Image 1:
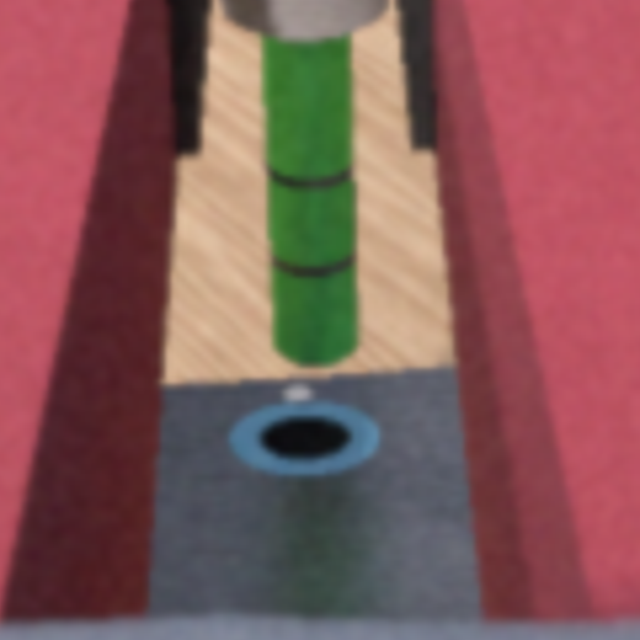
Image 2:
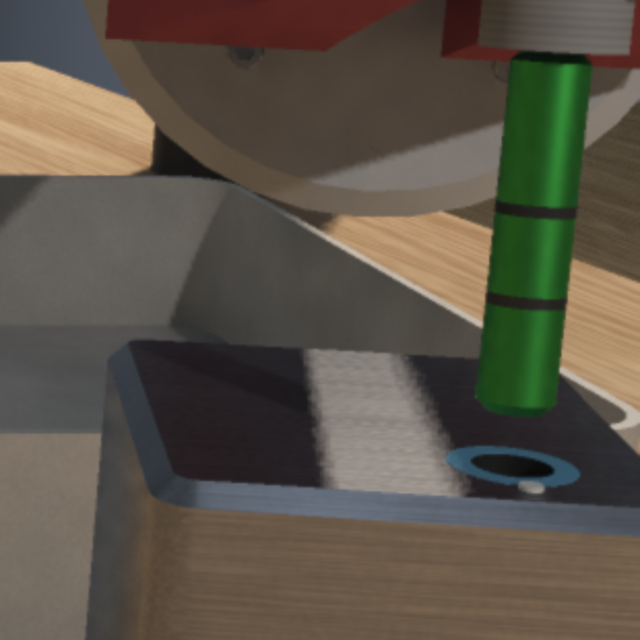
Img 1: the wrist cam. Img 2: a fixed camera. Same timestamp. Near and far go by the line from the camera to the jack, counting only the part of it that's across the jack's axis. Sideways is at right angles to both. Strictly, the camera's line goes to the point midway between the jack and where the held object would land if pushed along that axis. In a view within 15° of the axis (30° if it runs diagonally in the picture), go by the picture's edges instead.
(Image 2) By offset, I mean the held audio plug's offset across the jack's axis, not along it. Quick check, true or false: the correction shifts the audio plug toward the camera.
False
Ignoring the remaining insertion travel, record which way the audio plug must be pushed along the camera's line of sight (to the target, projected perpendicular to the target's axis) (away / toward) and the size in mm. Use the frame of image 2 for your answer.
Away, 3 mm
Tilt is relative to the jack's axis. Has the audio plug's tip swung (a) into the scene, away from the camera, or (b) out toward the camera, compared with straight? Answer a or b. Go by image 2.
b
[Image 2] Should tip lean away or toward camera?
away
